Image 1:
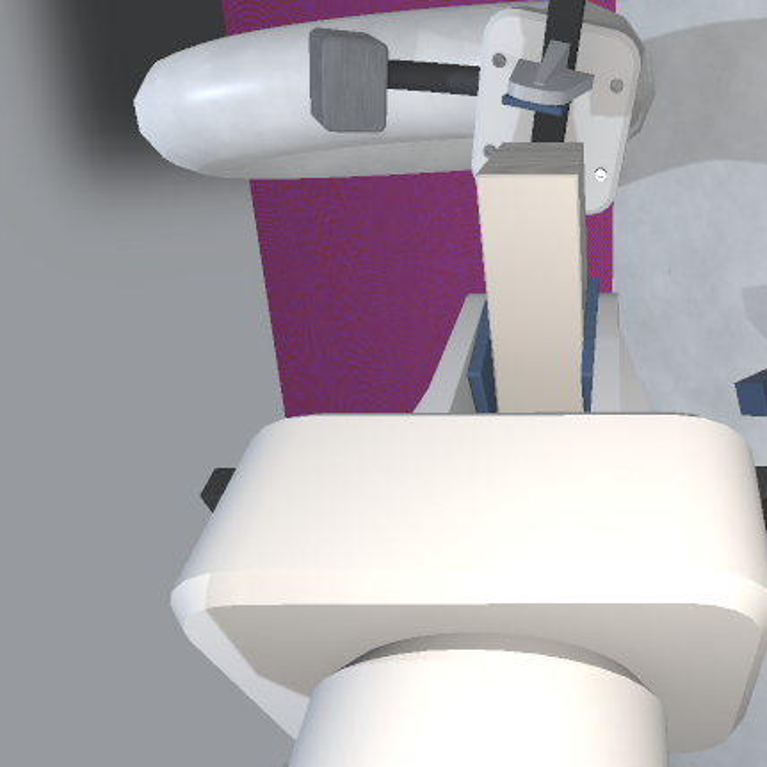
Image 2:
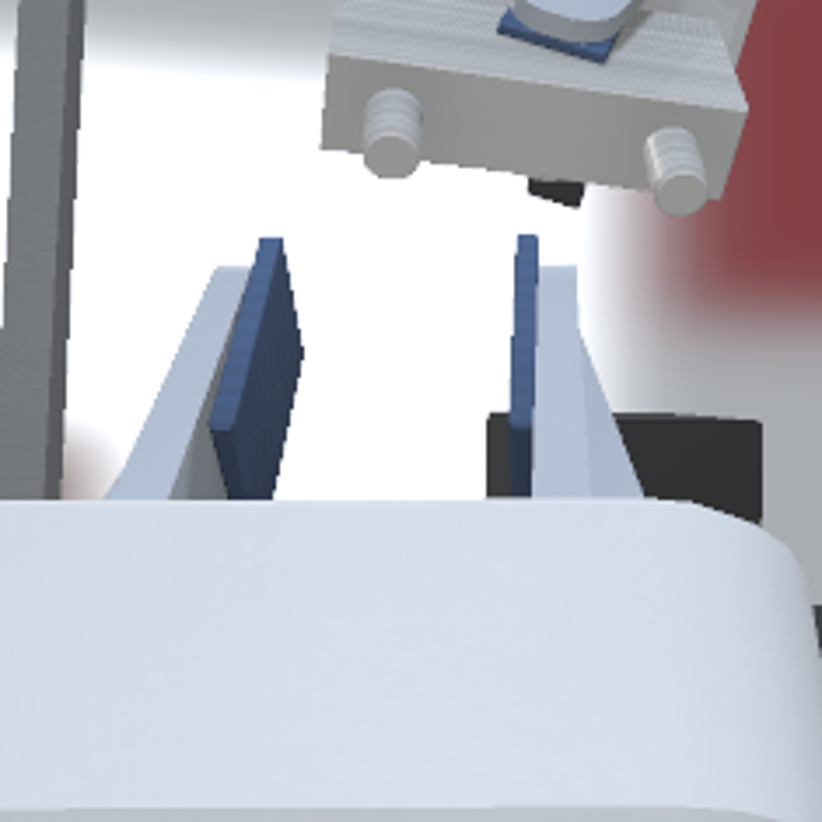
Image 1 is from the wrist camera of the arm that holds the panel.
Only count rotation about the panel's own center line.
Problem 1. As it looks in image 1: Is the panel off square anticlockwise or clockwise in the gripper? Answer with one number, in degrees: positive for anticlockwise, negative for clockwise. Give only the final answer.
0
